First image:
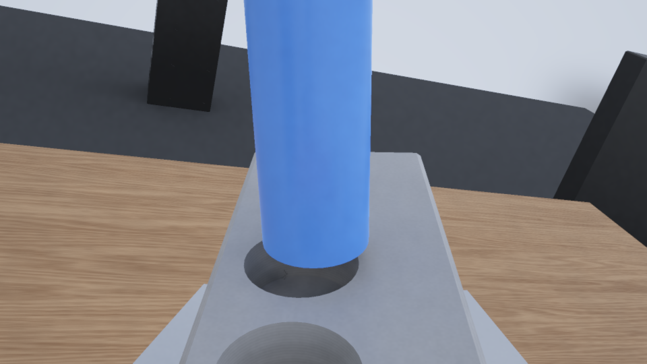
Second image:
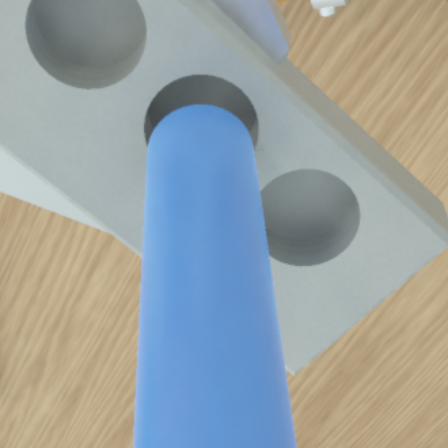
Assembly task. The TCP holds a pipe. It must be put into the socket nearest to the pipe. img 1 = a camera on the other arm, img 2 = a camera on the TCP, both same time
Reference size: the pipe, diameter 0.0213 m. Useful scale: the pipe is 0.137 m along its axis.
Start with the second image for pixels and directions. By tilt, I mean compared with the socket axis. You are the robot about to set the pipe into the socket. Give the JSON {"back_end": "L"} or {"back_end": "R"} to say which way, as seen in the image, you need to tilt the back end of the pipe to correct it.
{"back_end": "L"}
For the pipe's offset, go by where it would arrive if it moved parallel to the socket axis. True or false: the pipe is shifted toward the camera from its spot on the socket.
False
